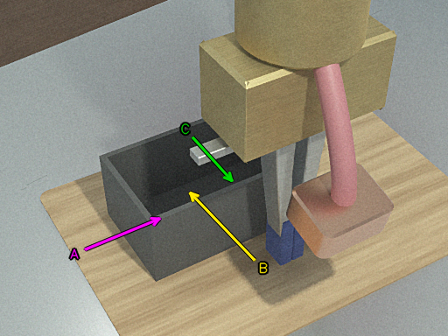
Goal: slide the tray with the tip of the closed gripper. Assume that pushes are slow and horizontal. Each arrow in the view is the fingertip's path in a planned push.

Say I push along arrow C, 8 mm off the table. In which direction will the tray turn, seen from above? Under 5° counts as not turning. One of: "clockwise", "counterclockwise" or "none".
clockwise
